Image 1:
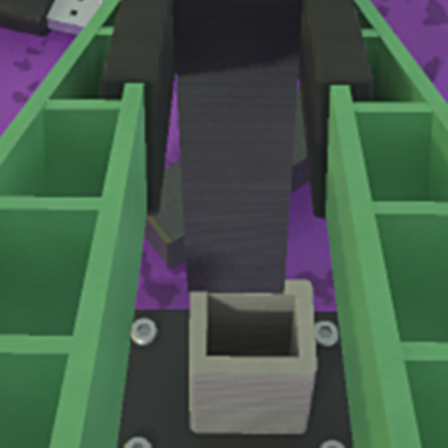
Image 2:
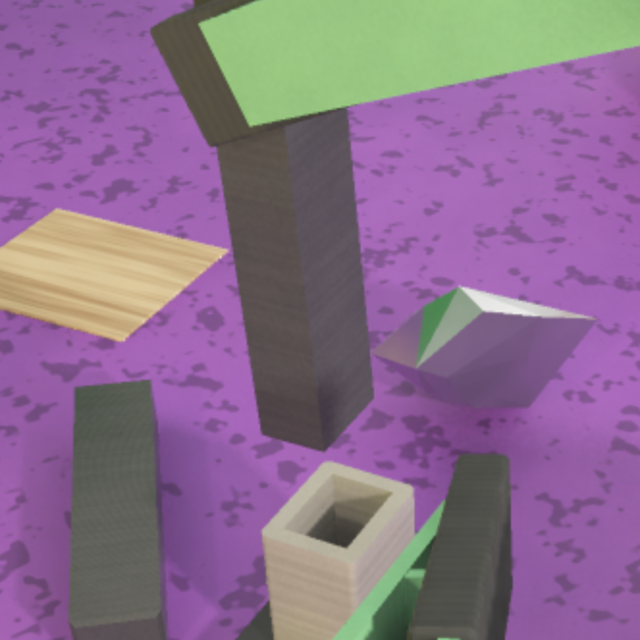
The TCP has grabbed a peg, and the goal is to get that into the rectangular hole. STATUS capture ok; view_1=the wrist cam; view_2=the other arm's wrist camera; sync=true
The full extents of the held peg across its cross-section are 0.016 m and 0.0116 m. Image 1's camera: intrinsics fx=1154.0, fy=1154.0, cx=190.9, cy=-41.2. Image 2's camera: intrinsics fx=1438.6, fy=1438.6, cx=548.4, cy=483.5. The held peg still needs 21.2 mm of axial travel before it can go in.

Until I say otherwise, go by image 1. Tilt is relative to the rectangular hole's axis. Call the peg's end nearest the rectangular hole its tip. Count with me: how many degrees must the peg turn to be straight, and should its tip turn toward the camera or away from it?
2 degrees, away from the camera.
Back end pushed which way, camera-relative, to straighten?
Toward the camera.
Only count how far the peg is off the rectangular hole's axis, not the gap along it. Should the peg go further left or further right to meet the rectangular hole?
right
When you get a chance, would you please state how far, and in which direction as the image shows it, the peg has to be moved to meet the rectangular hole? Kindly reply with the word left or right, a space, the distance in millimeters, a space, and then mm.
right 3.4 mm
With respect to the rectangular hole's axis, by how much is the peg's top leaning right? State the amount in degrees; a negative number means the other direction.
-1
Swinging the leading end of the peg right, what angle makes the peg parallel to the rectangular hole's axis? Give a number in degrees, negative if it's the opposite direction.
-1
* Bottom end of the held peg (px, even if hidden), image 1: (235, 265)
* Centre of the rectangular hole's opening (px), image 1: (251, 324)
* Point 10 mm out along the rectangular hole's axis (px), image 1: (253, 298)
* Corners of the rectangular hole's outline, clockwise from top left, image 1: (206, 293), (296, 294), (299, 357), (205, 356)
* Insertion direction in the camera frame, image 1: [0.01, 0.69, 0.73]
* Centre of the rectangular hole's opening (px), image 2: (339, 510)
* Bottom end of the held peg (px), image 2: (319, 420)
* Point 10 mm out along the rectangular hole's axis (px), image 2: (335, 464)
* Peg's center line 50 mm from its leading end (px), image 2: (283, 133)
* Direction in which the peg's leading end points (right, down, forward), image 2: [0.00, 0.78, 0.63]
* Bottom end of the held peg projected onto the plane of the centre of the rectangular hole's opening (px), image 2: (327, 520)
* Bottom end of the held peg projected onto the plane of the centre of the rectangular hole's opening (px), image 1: (233, 322)
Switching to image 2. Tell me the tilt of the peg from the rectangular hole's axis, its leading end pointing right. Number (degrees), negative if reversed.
2
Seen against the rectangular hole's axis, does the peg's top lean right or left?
Left
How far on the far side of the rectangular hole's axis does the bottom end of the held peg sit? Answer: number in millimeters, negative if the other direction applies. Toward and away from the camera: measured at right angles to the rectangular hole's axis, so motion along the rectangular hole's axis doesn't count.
-2.6
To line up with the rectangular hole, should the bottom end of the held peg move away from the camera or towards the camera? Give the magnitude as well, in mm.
Away, 2.6 mm
